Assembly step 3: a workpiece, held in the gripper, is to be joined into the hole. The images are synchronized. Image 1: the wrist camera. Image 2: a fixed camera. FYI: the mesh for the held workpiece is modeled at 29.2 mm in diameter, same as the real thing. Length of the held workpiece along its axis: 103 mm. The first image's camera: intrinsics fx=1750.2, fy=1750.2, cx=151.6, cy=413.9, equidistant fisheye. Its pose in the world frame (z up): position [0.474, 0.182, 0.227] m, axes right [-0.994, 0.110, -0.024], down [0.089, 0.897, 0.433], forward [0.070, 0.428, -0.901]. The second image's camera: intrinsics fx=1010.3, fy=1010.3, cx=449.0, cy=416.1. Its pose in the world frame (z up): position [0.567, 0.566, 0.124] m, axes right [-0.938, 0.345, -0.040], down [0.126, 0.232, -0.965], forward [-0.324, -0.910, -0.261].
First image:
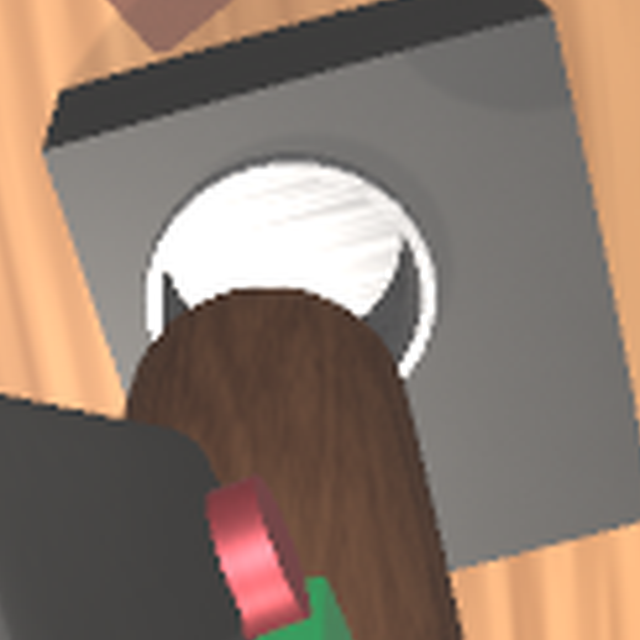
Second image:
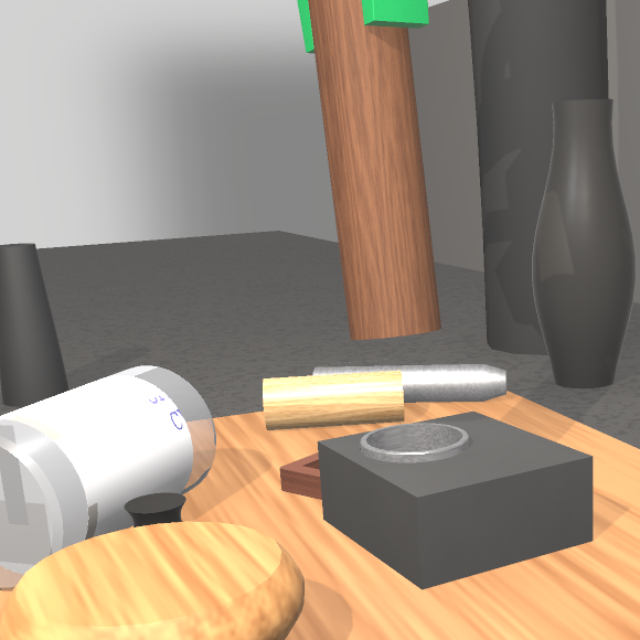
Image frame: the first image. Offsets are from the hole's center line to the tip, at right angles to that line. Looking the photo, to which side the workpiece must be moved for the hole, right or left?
Right
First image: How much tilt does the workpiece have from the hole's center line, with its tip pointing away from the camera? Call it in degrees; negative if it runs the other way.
+7
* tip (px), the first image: (267, 423)
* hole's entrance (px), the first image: (291, 302)
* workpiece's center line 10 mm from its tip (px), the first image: (267, 456)
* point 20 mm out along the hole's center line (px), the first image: (300, 370)
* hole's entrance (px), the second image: (414, 437)
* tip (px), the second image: (396, 333)
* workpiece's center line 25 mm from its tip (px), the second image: (386, 254)
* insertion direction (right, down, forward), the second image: [0.04, 0.96, 0.26]
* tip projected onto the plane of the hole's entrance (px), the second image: (401, 438)
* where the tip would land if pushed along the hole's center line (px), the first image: (257, 297)
